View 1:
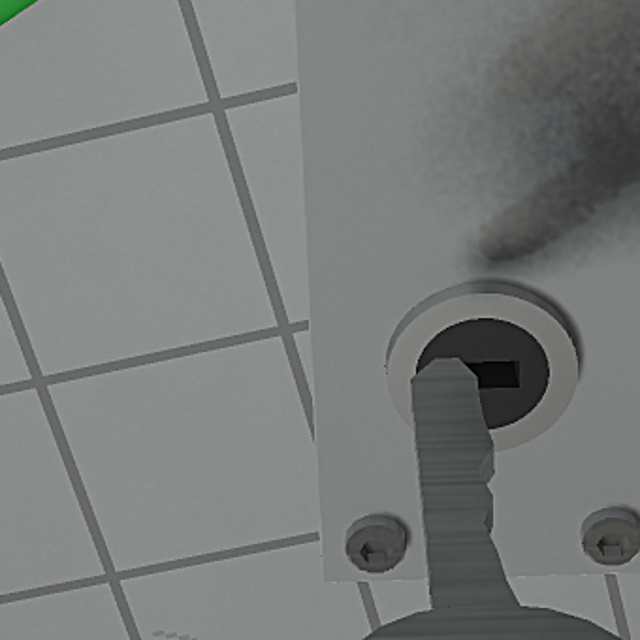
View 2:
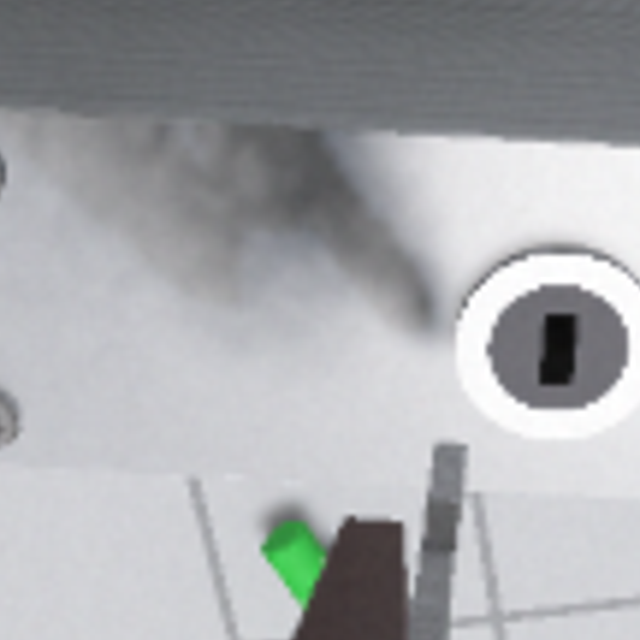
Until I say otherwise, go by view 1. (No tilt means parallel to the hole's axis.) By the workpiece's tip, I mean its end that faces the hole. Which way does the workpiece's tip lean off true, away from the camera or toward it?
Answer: Away
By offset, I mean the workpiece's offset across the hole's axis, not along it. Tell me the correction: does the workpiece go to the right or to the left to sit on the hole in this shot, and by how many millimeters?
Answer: To the right, 3.1 millimeters
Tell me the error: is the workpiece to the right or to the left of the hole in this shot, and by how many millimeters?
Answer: To the left, 3.1 millimeters
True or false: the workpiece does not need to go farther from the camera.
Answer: False
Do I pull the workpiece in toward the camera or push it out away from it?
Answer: Push it out away from the camera, 9.3 mm.
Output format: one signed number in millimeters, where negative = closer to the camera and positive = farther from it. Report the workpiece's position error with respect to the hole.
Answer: -9.3
